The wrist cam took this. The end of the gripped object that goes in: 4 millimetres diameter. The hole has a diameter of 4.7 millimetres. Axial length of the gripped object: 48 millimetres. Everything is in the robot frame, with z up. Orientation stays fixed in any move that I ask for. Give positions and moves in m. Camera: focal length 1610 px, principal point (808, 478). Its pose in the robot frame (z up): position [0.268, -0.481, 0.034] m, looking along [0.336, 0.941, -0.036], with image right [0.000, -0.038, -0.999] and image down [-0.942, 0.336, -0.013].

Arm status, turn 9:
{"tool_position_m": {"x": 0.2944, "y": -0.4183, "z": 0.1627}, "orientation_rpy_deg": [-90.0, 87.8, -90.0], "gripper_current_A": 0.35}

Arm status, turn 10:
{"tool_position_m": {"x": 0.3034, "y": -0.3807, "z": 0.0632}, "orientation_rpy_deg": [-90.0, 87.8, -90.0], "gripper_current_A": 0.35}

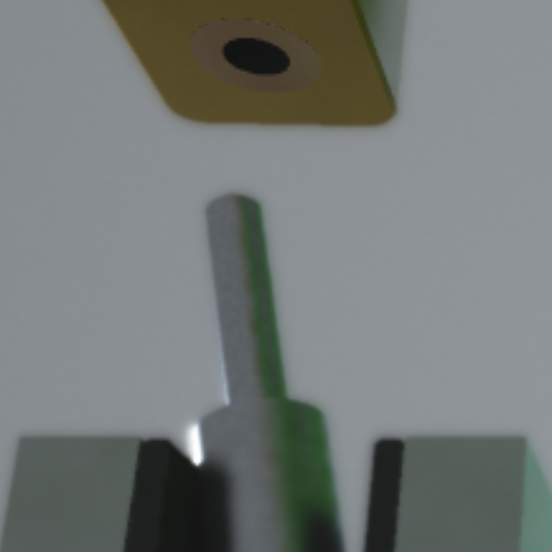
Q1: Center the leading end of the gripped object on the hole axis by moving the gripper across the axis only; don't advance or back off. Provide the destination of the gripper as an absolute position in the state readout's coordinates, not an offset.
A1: {"x": 0.3034, "y": -0.3811, "z": 0.0628}

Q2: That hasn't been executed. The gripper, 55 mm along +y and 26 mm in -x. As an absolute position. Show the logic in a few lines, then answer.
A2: Now at {"x": 0.3034, "y": -0.3807, "z": 0.0632}
Move by {"x": -0.0260, "y": 0.0550, "z": 0.0000}
x: 0.3034 - 0.0260 = 0.2774
y: -0.3807 + 0.0550 = -0.3257
z: 0.0632 + 0.0000 = 0.0632
Final answer: {"x": 0.2774, "y": -0.3257, "z": 0.0632}

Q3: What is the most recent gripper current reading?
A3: 0.35 A

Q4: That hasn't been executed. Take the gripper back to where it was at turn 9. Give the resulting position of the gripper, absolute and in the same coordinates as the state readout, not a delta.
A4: {"x": 0.2944, "y": -0.4183, "z": 0.1627}
